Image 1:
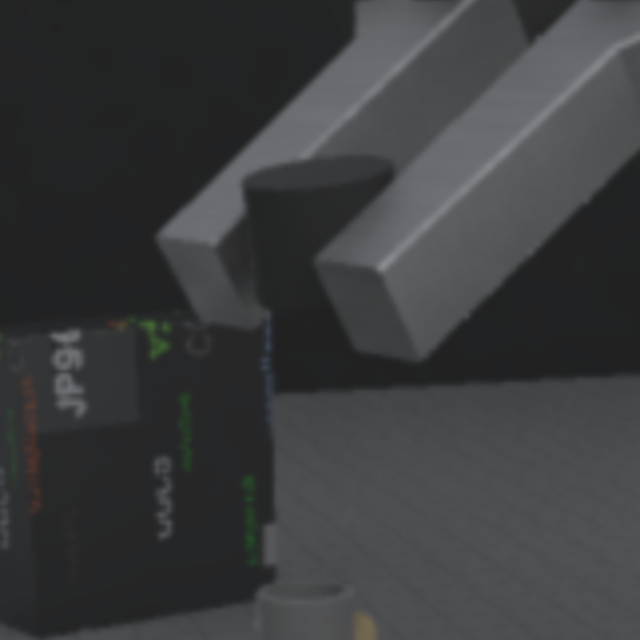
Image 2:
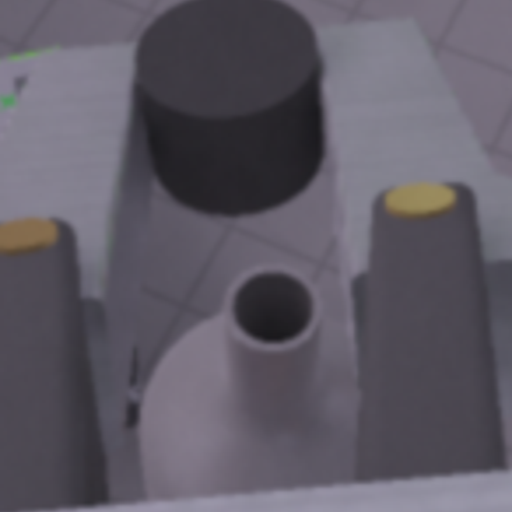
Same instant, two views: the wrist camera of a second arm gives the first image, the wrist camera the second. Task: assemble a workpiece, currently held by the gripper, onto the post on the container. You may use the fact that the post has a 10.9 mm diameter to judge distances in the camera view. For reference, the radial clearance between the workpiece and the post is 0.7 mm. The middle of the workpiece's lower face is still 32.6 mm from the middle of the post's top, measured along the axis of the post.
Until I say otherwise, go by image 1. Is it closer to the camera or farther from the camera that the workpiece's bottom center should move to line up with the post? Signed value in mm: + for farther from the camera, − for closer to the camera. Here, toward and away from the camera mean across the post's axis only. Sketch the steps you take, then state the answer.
Image 1: bottom at (330, 293), post at (305, 590)
Image 2: bottom at (238, 153), post at (273, 307)
Let g be the gap along the axis, d the offset away from image 1's camera, and s the offset to the right in image 1
s ≈ 3.4 mm
In image 1 it looks 31.3 mm out along the axis: 0.97 g + 0.22 d = 31.3
In image 2 it looks -3.5 mm across the axis (right is positive): 0.8 d - 0.59 s = -3.5
Solving: g = 32.7 mm, d = -1.9 mm
So: 1.9

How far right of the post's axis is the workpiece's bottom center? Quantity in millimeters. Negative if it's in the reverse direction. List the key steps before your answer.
Bottom at (330, 293), post at (305, 590)
Gap along the axis ≈ 32.6 mm
Pushed straight on, it lands at (335, 593)
Its miss has a component of 30.6 px right
Scale that way ≈ 9.0 px/mm
Offset = 30.6 / 9.0 = 3.4 mm
So: 3.4

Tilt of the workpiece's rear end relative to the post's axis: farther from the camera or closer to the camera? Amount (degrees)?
Closer, 10 degrees
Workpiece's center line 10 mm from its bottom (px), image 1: (320, 199)
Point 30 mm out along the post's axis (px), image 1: (298, 317)
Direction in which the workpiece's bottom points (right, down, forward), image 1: [0.12, 0.90, 0.43]
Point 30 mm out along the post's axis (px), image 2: (277, 155)
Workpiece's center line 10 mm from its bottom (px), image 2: (228, 75)
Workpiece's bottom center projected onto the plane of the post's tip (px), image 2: (240, 319)

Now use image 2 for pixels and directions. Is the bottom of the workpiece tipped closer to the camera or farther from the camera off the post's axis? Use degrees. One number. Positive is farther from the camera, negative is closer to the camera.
-10
